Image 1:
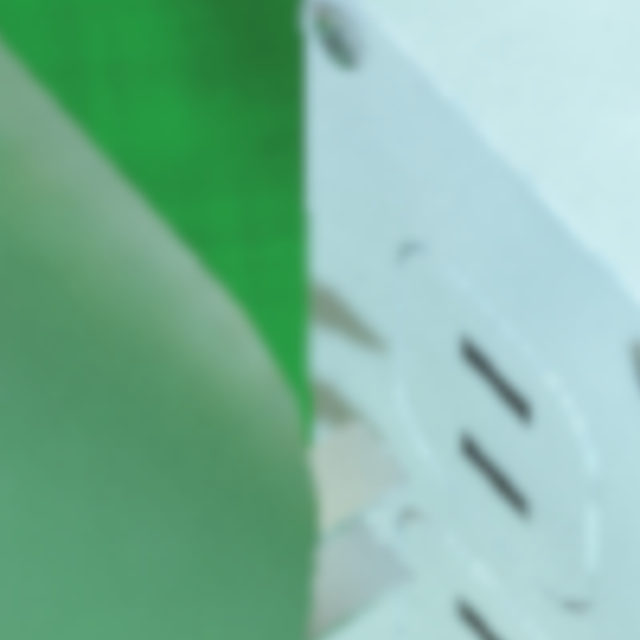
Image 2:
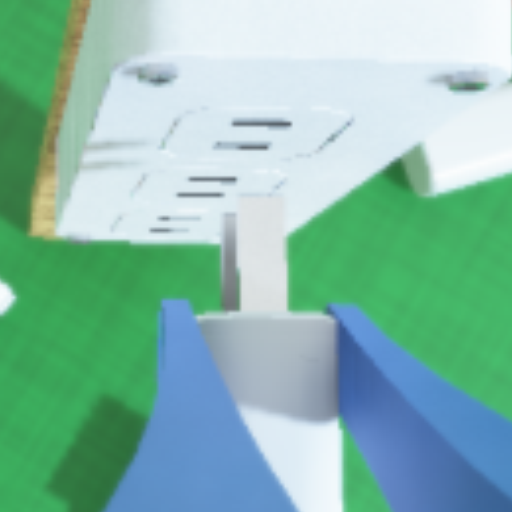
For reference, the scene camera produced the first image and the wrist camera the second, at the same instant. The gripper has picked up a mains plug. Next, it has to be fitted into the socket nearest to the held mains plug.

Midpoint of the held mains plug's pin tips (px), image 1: [386, 499]
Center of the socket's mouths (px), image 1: [494, 428]
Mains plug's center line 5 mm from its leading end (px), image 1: [332, 535]
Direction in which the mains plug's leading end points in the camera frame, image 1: [0.78, -0.52, 0.36]
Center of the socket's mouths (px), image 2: [251, 135]
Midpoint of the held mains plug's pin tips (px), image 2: [251, 203]
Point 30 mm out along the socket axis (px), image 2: [252, 347]
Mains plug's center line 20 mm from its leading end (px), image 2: [253, 346]
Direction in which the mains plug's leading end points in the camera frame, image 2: [0.01, -0.99, 0.14]
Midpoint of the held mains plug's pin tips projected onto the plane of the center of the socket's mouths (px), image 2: [251, 135]
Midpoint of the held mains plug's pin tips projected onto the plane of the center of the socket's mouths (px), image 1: [494, 430]
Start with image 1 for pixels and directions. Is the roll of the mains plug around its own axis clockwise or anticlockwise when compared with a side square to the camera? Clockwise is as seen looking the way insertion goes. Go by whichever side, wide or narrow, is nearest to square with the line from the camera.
Anticlockwise
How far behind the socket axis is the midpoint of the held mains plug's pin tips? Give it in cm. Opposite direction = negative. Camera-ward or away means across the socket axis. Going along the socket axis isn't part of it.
+0.02
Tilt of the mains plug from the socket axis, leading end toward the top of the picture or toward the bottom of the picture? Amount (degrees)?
1° up
